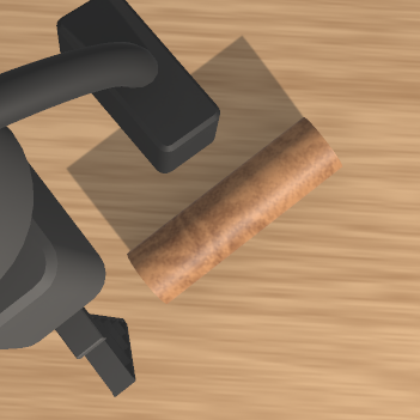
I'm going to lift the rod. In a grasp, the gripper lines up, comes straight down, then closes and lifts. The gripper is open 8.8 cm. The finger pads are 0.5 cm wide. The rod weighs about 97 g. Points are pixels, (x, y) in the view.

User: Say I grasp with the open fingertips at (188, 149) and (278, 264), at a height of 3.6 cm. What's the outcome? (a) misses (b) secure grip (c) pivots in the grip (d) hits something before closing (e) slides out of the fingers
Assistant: e
